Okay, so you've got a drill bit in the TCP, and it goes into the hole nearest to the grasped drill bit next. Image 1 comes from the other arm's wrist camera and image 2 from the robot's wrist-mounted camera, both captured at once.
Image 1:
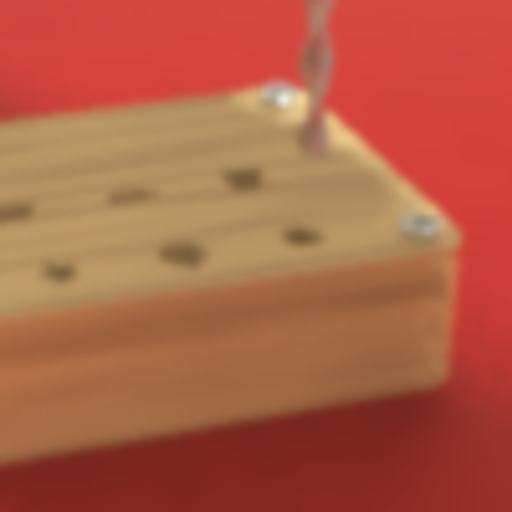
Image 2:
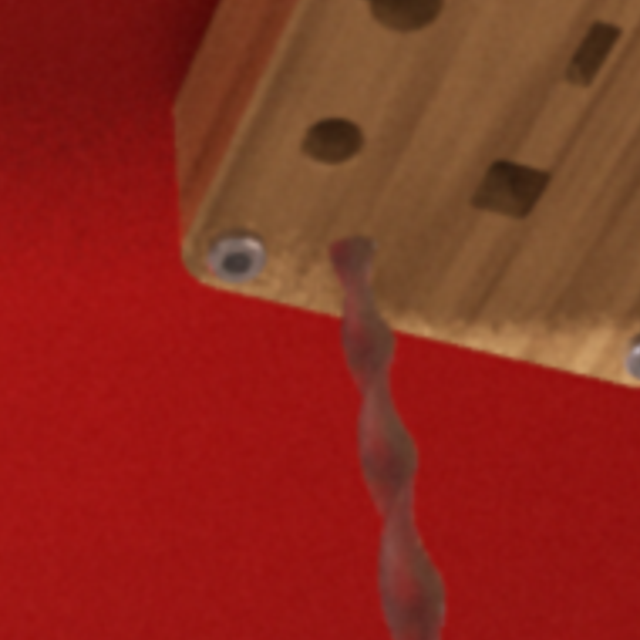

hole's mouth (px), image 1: (303, 235)
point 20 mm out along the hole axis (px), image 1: (311, 101)
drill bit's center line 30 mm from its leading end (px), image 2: (404, 547)
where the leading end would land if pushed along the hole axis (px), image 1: (307, 234)
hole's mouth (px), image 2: (333, 143)
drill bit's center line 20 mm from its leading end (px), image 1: (317, 17)
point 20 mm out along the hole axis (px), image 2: (365, 305)
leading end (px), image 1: (312, 152)
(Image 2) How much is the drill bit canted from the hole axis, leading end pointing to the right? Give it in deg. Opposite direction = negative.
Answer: 0.9
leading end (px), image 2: (352, 245)
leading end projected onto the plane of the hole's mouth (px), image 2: (333, 150)
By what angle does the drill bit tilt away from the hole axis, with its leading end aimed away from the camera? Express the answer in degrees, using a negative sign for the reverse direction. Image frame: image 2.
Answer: 3.4
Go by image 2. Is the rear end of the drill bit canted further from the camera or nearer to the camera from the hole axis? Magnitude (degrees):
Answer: nearer, 3.4°
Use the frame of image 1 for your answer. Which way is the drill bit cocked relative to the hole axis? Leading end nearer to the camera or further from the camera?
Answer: further
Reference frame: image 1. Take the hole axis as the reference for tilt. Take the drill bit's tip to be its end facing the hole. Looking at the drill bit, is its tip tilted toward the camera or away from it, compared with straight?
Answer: away
